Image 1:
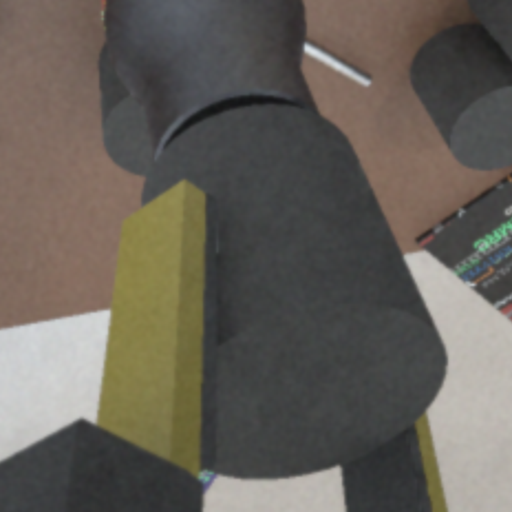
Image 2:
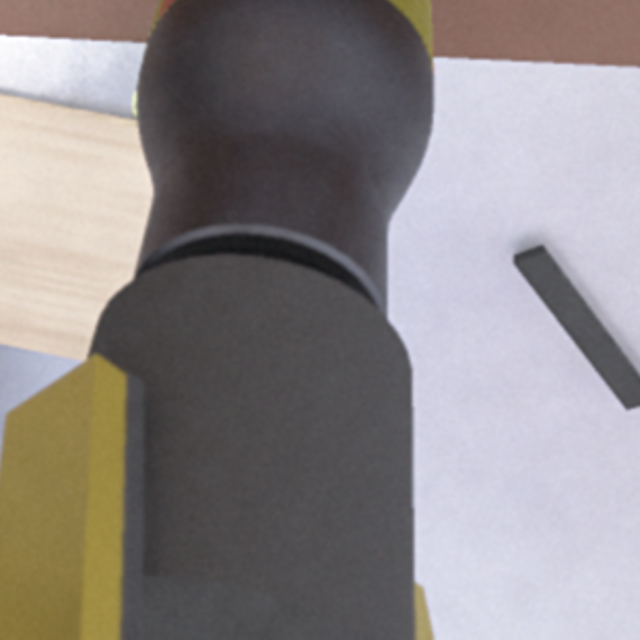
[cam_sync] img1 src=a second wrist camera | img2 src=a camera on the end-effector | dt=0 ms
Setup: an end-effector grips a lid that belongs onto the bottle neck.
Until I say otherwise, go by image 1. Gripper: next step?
It's lined up and straight, so guide it straight on.
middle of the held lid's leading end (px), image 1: (251, 190)
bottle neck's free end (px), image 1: (243, 162)
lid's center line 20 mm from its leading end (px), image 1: (284, 307)
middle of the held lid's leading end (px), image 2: (249, 366)
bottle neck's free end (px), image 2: (255, 322)
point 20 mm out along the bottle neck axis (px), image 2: (234, 490)
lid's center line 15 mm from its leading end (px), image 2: (231, 498)
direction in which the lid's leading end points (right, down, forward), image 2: [0.18, -0.60, 0.78]
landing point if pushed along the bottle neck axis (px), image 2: (254, 323)
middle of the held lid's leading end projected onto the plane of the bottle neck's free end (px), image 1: (243, 162)
